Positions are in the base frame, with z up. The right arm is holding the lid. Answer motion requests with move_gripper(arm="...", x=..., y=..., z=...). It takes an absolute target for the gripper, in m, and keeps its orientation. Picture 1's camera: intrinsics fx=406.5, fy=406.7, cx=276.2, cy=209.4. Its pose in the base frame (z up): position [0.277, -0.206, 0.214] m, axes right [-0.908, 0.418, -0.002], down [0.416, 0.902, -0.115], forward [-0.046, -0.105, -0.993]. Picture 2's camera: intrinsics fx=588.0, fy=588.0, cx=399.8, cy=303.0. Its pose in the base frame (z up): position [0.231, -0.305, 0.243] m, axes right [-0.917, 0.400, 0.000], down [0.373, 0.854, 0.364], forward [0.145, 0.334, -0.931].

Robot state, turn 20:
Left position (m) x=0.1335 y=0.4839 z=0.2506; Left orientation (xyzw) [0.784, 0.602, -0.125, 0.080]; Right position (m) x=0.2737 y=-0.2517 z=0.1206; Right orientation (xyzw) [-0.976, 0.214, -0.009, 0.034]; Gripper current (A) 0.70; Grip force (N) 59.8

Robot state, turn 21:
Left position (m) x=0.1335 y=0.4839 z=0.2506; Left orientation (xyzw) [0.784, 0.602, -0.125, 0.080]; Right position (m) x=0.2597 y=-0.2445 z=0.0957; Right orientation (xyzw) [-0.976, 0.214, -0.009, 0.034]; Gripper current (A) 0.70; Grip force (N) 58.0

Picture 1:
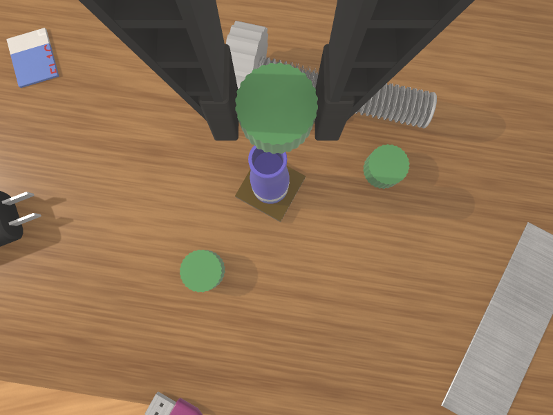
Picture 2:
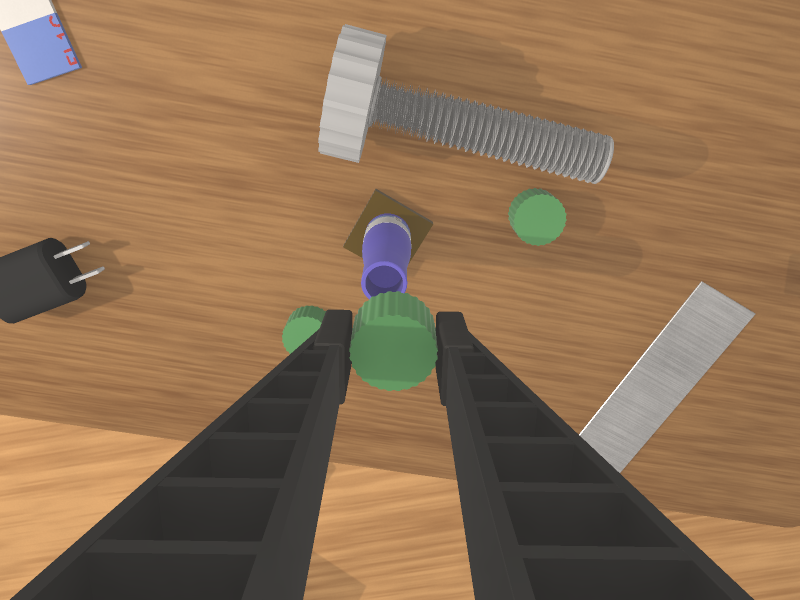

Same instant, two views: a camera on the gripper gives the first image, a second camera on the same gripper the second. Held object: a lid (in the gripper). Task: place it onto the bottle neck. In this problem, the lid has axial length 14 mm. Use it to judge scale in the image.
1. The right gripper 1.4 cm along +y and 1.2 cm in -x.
move_gripper(arm="right", x=0.2477, y=-0.2305, z=0.0957)
